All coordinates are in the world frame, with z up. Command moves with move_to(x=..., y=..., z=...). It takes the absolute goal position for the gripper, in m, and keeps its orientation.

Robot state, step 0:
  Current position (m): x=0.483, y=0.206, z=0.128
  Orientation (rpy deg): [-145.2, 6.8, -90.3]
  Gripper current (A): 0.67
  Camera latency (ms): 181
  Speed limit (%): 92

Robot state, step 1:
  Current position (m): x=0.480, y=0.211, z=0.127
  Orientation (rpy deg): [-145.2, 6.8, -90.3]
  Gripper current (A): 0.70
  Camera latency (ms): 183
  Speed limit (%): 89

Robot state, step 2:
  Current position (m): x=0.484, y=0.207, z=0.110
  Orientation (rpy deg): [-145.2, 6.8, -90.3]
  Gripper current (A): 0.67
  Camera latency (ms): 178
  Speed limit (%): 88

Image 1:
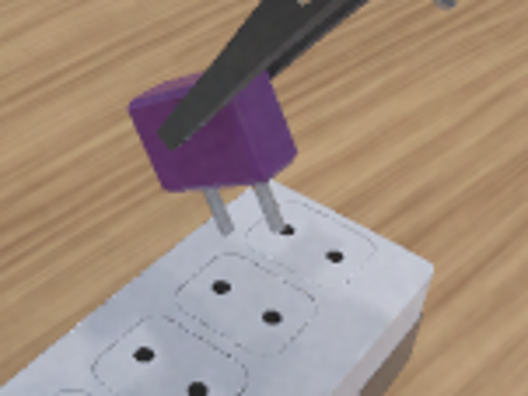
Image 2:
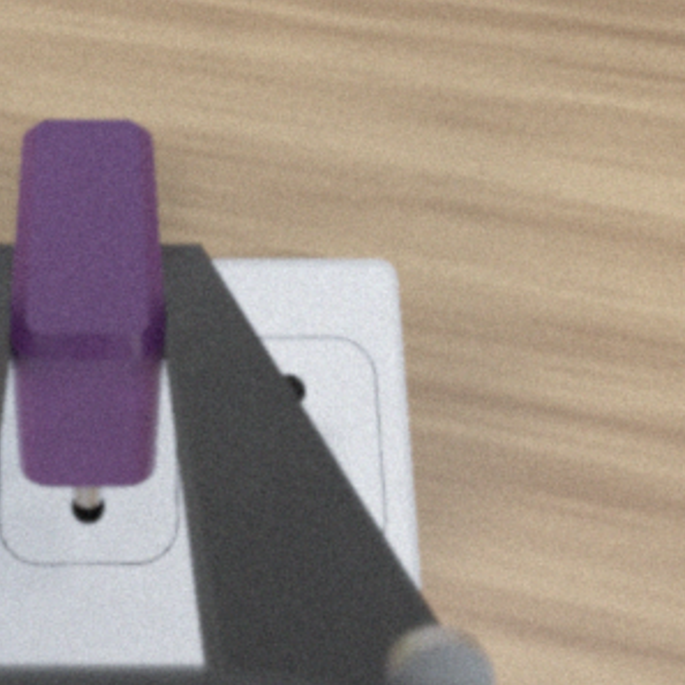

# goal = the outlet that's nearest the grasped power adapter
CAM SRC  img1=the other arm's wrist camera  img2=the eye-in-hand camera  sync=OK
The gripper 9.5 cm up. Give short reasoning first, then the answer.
Now at x=0.484, y=0.207, z=0.110
Move by x=0.000, y=0.000, z=0.095
x: 0.484 + 0.000 = 0.484
y: 0.207 + 0.000 = 0.207
z: 0.110 + 0.095 = 0.205
Answer: move_to(x=0.484, y=0.207, z=0.205)

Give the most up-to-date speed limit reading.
88%
